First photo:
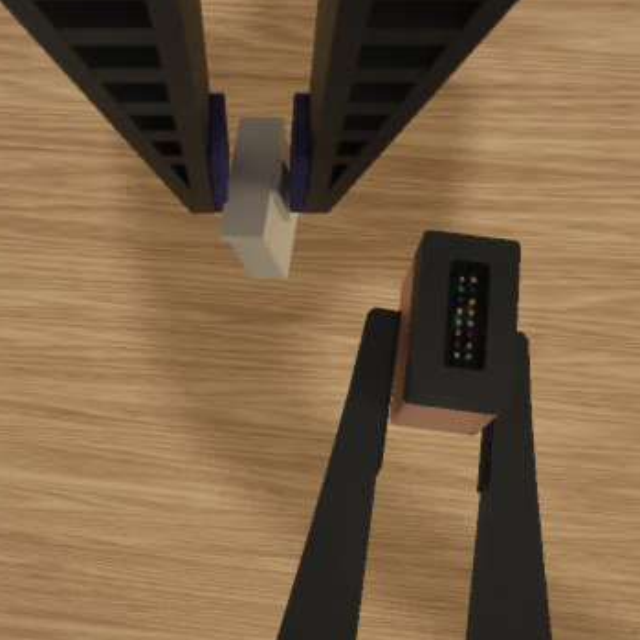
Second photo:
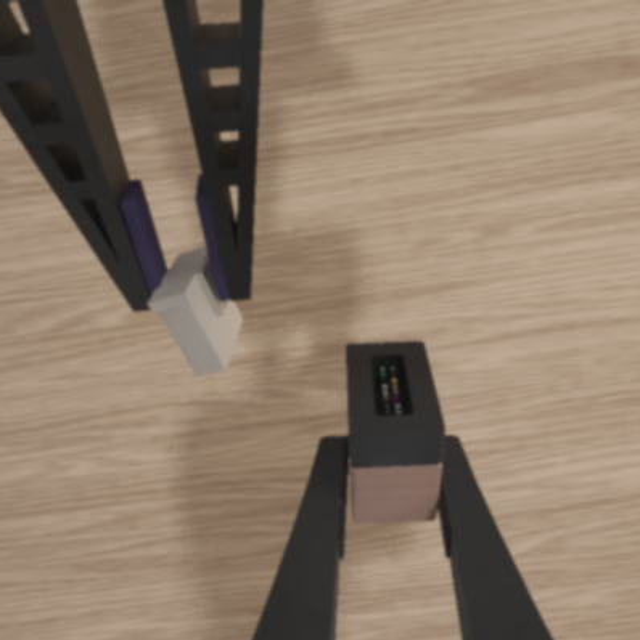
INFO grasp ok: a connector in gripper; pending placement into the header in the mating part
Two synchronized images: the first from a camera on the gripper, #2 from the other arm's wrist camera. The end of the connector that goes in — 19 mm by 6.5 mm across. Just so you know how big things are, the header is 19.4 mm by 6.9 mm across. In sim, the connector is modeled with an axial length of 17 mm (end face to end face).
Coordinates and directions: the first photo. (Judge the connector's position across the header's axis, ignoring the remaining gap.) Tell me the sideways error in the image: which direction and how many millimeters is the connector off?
Left, 35 mm

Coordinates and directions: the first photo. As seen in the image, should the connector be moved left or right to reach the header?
Right

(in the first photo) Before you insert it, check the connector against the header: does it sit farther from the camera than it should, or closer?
Farther

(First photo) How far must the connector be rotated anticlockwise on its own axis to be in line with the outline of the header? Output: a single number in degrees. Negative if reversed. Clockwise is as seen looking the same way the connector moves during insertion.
1

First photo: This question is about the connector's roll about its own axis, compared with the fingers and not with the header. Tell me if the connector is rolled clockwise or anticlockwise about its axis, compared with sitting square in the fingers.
clockwise

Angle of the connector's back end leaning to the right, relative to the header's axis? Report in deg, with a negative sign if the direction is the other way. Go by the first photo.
-15

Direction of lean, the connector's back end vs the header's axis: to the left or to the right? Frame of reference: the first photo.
left
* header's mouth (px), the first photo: [467, 314]
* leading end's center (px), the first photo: [277, 227]
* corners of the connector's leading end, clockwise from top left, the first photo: [267, 177], [303, 178], [287, 280], [250, 278]
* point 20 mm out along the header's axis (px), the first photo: [498, 266]
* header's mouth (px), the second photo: [390, 383]
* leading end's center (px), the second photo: [221, 346]
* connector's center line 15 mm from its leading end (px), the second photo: [186, 282]
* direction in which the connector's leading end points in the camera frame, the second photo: [0.28, 0.77, 0.58]
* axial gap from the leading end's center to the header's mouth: 4 mm
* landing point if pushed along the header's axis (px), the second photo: [224, 361]
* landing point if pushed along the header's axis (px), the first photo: [276, 236]
